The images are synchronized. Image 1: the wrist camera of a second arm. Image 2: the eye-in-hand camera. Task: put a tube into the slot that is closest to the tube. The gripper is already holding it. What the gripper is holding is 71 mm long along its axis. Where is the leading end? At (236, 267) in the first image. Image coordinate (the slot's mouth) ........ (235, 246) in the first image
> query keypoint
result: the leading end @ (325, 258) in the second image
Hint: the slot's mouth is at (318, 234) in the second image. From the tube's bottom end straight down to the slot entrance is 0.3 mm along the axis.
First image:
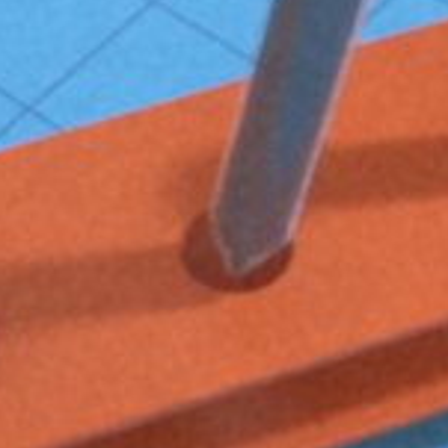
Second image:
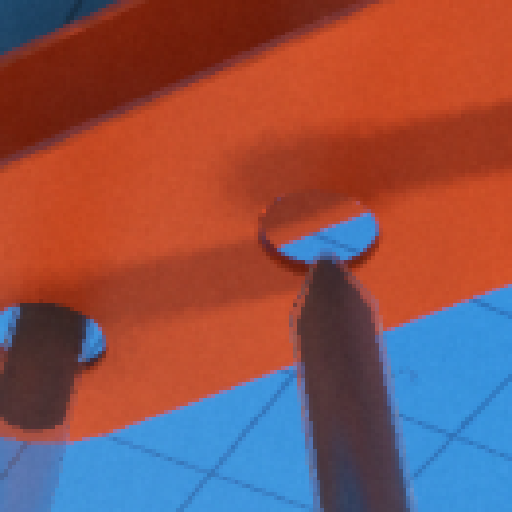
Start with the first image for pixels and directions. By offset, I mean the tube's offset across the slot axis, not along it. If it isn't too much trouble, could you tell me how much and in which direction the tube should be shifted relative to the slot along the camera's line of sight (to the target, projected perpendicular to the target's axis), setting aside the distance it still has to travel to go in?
2.8 mm away from the camera
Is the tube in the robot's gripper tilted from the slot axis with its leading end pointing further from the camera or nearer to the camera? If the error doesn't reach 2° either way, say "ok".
ok
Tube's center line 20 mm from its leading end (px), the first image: (276, 136)
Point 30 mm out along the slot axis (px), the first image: (231, 40)
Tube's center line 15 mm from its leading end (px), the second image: (344, 380)
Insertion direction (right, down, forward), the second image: [0.00, -0.58, 0.81]
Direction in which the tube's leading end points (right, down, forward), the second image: [-0.18, -0.53, 0.83]
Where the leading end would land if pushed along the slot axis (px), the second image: (325, 255)
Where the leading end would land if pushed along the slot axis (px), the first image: (236, 269)
